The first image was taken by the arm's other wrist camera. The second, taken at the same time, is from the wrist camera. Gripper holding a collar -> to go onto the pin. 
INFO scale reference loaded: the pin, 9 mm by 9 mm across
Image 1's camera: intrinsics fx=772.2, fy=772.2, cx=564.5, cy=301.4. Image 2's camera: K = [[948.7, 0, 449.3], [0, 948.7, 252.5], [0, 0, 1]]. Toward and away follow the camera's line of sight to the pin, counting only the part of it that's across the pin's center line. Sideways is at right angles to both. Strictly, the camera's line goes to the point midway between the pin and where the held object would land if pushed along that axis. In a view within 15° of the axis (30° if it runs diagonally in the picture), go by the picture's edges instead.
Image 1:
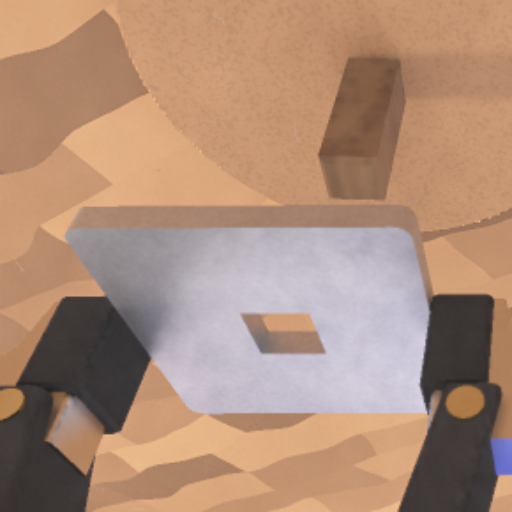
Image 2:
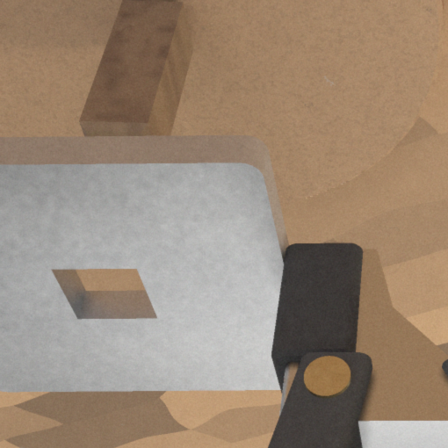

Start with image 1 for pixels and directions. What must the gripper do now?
Twist the collar 3° clockwise, as seen from its rear end. Shift the collar 3.5 mm to the right and 5.7 mm nearer to the camera. Then push it straight on.
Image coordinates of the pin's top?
(351, 182)
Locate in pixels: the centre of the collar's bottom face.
(291, 311)
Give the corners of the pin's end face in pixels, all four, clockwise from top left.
(323, 163), (371, 165), (378, 199), (332, 198)
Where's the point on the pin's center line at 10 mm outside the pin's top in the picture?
(340, 227)
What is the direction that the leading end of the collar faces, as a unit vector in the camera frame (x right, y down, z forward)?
[0.00, -0.77, 0.63]
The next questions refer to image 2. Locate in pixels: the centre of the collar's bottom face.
(114, 266)
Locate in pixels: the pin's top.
(119, 151)
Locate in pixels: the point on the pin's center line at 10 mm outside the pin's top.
(102, 205)
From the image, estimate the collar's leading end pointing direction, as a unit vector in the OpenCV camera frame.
[0.00, -0.77, 0.63]
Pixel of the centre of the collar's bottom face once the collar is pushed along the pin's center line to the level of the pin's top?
(153, 129)
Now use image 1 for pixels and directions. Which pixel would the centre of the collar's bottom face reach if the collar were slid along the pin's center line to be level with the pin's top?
(323, 200)
